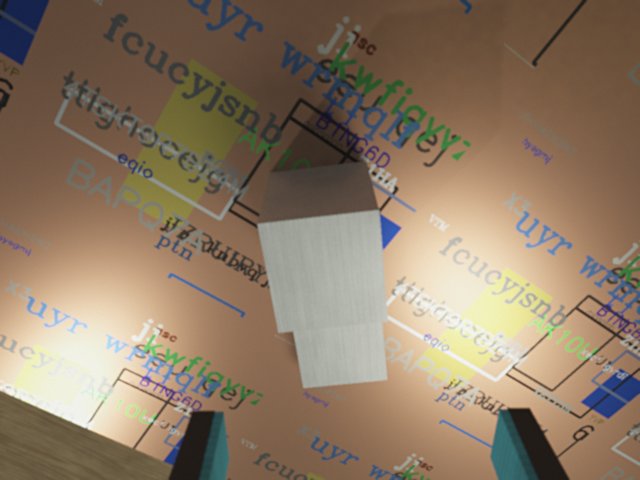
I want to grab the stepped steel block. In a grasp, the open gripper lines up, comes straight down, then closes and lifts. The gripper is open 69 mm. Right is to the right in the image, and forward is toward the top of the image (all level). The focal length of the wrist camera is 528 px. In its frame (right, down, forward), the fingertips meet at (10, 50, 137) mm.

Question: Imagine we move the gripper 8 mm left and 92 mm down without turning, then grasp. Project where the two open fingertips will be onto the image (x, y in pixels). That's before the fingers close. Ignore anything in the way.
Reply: (241, 262) and (407, 261)

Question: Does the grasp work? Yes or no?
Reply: Yes
